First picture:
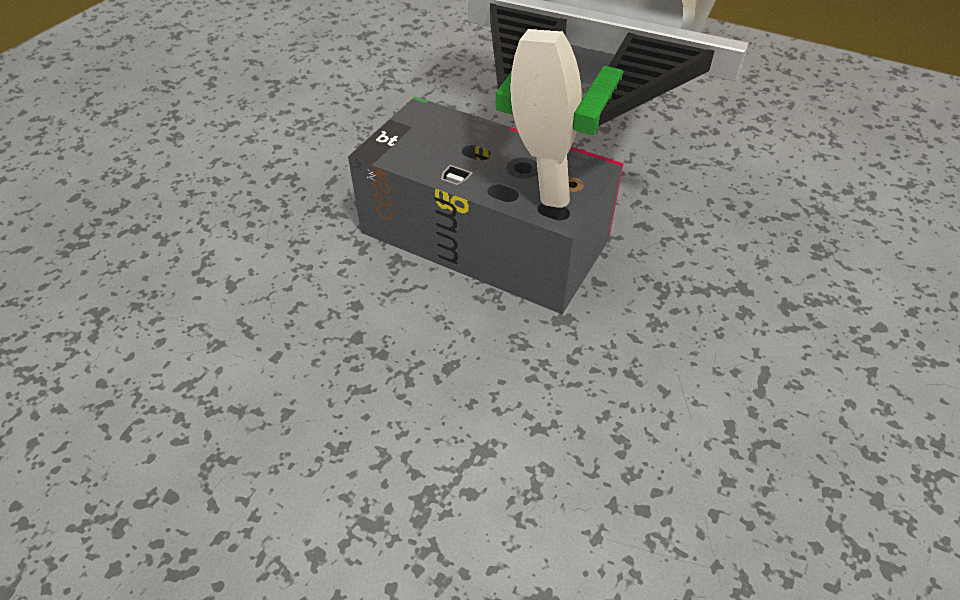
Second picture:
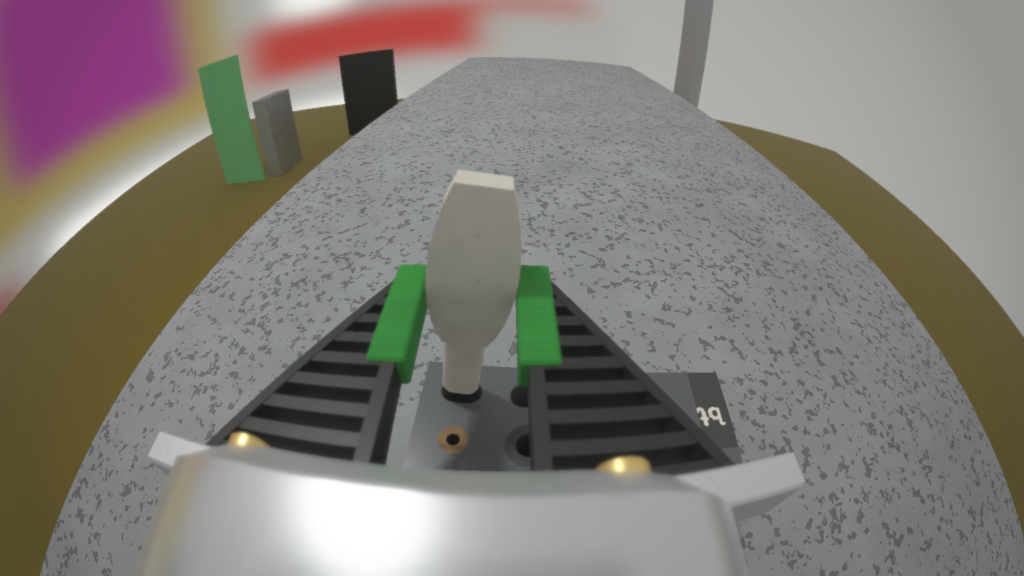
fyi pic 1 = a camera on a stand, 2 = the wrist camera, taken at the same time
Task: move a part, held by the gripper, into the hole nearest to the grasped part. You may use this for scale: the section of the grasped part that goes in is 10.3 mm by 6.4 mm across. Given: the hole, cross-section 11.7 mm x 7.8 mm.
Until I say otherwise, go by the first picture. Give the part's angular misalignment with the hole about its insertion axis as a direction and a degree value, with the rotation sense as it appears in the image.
anticlockwise 4 deg
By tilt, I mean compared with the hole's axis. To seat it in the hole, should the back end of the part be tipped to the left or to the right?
right
